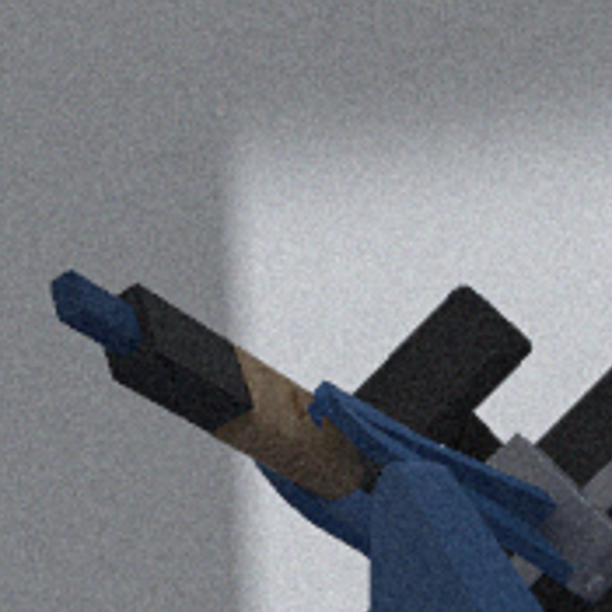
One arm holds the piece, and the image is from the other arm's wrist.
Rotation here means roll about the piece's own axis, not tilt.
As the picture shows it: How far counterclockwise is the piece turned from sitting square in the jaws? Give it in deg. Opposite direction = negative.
-18
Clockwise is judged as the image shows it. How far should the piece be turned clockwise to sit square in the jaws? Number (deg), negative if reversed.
-18
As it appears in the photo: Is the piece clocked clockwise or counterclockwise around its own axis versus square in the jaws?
Clockwise
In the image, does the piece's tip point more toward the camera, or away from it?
Toward
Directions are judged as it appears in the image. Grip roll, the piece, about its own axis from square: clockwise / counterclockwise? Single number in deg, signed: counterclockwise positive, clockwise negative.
-18
